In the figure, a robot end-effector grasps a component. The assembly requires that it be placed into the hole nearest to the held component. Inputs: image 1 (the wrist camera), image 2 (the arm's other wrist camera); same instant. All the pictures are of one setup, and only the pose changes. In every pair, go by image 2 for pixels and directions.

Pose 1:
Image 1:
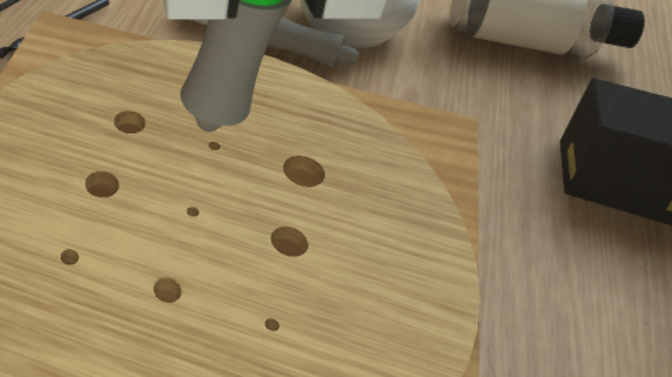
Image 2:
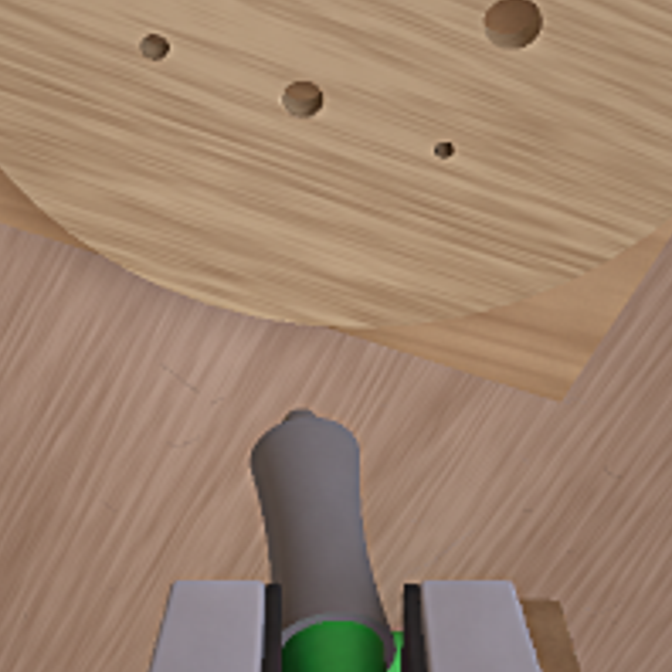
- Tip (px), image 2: x=299, y=420
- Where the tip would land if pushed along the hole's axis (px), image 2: x=304, y=137
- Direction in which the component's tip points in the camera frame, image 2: [-0.11, -0.48, 0.87]

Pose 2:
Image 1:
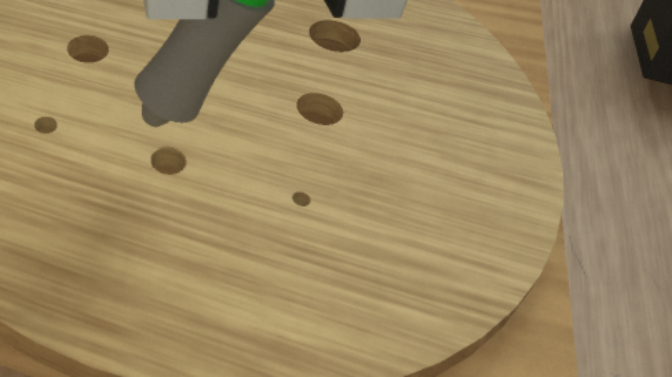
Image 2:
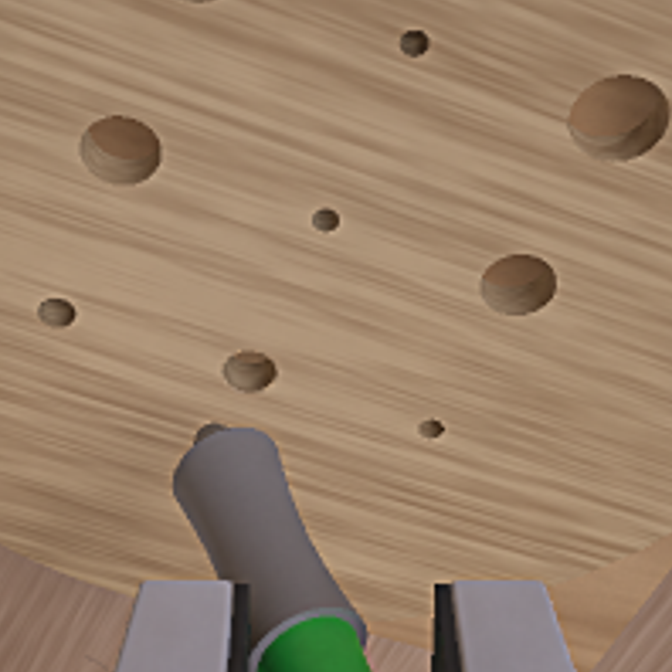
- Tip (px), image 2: x=210, y=435
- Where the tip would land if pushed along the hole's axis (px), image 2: x=217, y=371
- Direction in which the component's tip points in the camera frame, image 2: [-0.36, -0.43, 0.83]

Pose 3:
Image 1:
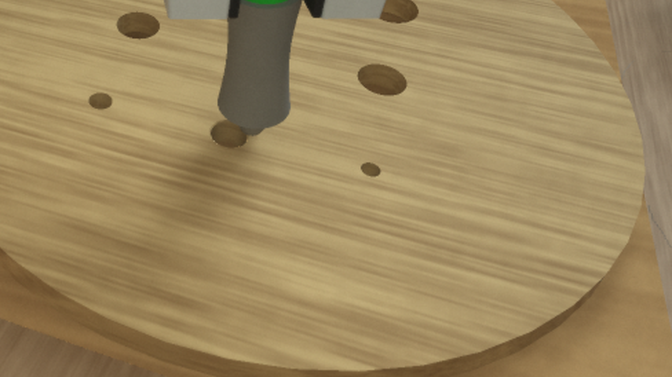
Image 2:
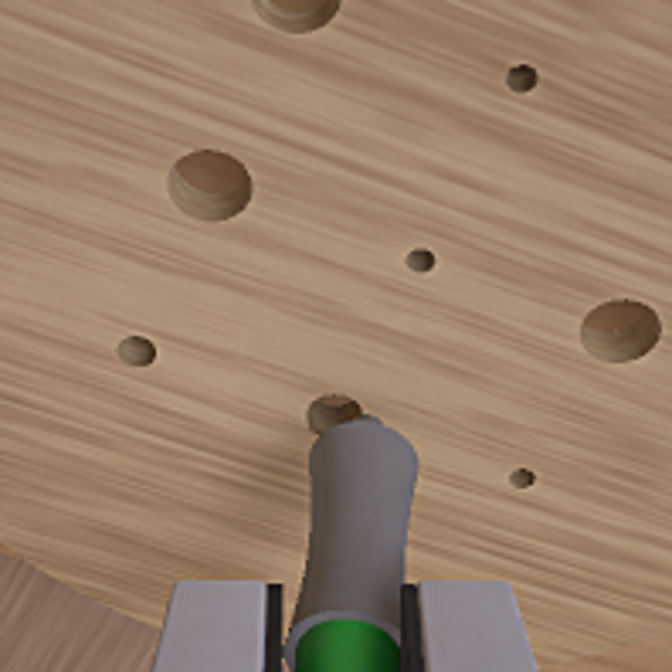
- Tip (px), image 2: x=366, y=426
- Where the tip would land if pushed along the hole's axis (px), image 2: x=366, y=418
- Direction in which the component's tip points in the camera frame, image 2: [0.09, -0.45, 0.89]

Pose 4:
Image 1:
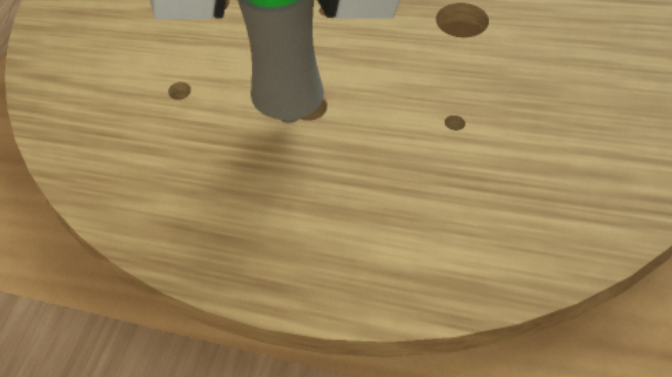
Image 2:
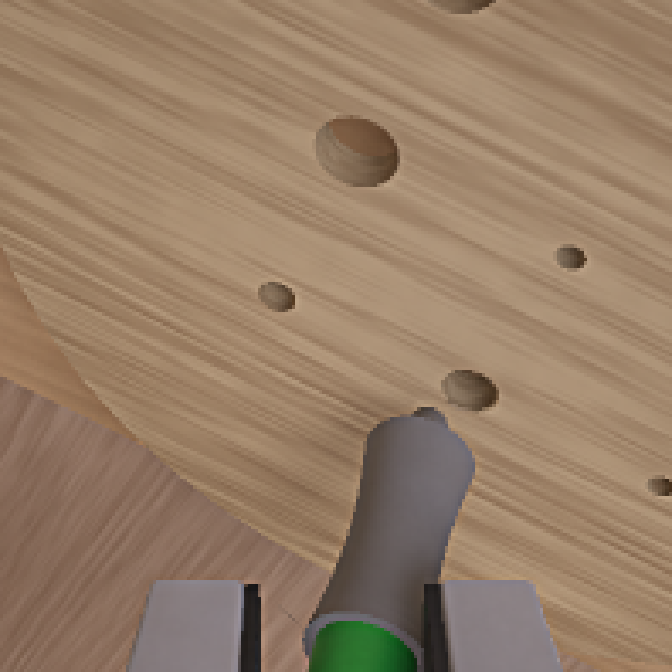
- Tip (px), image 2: x=429, y=418
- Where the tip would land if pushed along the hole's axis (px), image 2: x=433, y=403
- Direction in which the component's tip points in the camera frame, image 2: [0.27, -0.49, 0.83]
